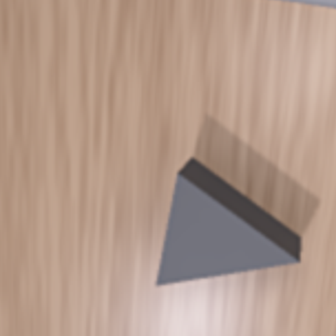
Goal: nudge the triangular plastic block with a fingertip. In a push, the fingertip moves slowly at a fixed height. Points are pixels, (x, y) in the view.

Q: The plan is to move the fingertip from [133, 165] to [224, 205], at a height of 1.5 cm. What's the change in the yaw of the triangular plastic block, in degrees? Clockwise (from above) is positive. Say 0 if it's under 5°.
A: 49
